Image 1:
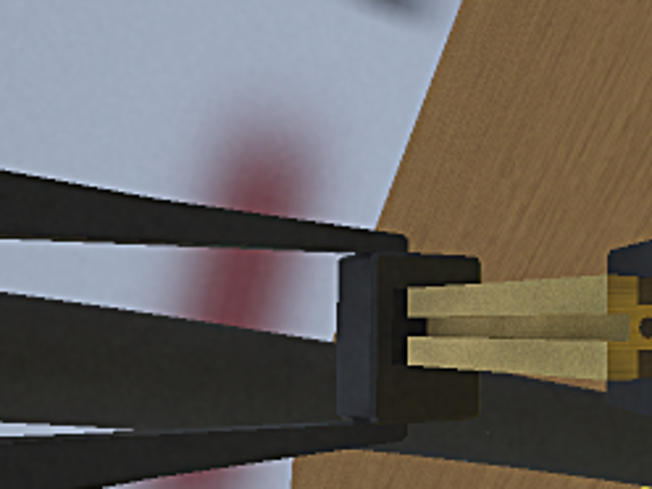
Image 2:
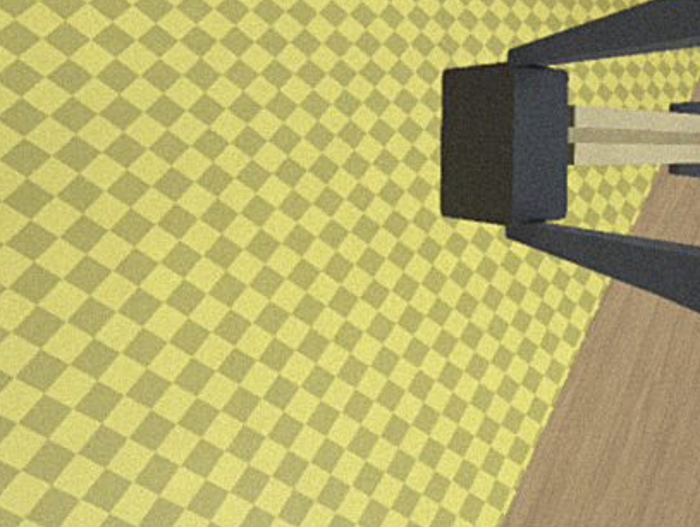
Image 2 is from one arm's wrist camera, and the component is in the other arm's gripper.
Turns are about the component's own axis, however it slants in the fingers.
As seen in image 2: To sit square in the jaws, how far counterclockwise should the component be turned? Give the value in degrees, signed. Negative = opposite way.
0.0

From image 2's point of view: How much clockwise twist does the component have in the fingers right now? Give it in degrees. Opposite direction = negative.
0.0
